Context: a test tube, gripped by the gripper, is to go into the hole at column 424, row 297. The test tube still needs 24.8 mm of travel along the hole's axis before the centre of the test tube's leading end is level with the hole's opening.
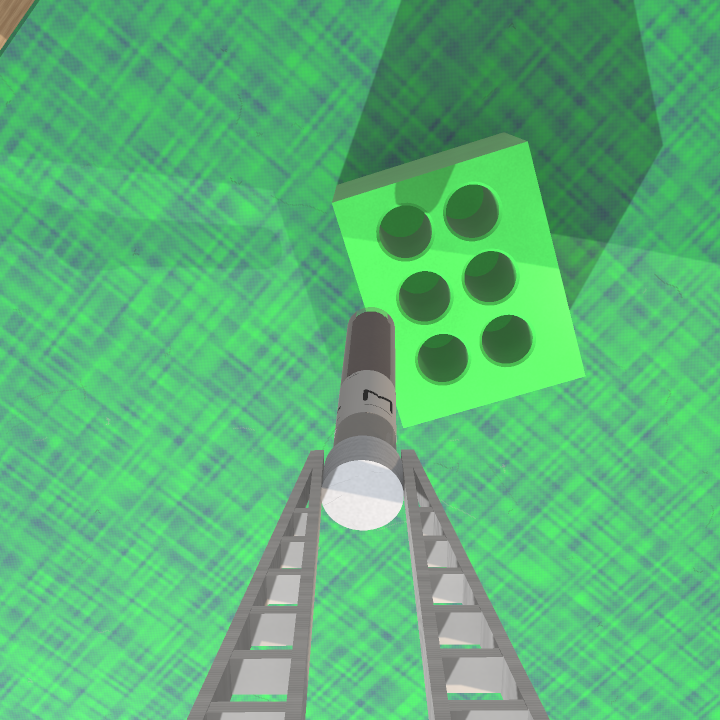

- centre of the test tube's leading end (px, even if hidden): (371, 328)
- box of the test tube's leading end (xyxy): [349, 308, 392, 347]
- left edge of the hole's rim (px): (398, 297)
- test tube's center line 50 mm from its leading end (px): (367, 401)
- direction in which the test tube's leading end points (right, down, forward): [0.03, -0.42, 0.91]
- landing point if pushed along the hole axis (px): (370, 308)

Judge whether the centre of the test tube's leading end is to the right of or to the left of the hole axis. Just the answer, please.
left

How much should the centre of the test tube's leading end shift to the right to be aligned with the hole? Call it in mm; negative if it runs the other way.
18.1

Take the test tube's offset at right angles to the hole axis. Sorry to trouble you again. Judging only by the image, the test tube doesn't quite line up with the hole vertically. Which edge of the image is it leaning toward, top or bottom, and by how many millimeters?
Bottom, 3.9 mm

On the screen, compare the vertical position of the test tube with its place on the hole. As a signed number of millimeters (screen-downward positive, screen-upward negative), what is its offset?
+3.9 mm

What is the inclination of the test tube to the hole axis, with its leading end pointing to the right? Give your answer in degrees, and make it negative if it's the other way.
1

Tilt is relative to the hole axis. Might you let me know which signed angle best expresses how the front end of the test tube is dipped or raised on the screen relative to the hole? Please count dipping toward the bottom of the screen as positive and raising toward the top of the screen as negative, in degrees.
-7°
